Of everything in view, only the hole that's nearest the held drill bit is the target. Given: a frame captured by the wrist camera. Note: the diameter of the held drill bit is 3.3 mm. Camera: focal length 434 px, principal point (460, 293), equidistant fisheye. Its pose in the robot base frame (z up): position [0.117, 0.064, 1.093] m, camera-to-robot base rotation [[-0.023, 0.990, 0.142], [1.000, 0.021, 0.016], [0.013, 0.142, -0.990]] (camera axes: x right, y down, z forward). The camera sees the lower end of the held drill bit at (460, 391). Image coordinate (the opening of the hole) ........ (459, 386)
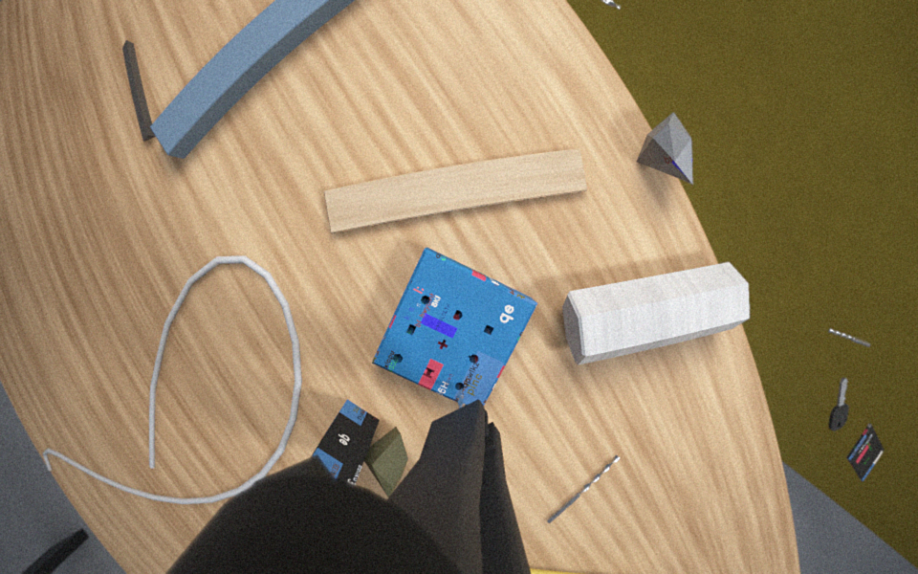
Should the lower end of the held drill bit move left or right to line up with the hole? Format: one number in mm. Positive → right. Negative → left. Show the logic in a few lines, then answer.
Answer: Leading end at (460, 391), hole at (459, 386)
Gap along the axis ≈ 5.3 mm
Pushed straight in, it lands at (460, 387)
Its miss has a component of 0.7 px right
Scale that way ≈ 2.13 px/mm
Offset = 0.7 / 2.13 = 0.3 mm
So: -0.3
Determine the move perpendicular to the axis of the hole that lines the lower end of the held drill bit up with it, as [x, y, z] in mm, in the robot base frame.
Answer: [-0.6, -0.4, 0.0]
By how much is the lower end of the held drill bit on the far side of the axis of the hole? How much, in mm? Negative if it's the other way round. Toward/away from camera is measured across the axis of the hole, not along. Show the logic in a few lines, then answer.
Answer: Leading end at (460, 391), hole at (459, 386)
Gap along the axis ≈ 5.3 mm
Pushed straight in, it lands at (460, 387)
Its miss has a component of 1.2 px away from the camera
Scale that way ≈ 1.98 px/mm
Offset = 1.2 / 1.98 = 0.6 mm
So: 0.6
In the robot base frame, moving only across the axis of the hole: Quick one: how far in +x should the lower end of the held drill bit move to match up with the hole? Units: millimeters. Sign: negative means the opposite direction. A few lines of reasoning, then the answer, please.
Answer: Move right ≈ -0.4 mm, along [-0.06, 1.00, 0.00]
Move away from the camera ≈ -0.6 mm, along [1.00, 0.06, 0.00]
x: -0.4 × -0.06 + -0.6 × 1.0 = -0.6 mm
So: -0.6
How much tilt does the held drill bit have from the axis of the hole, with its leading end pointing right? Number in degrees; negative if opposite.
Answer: -1
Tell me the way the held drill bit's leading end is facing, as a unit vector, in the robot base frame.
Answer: [-0.03, -0.02, -1.00]
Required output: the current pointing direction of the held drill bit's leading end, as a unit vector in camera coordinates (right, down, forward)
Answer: [-0.04, -0.17, 0.98]
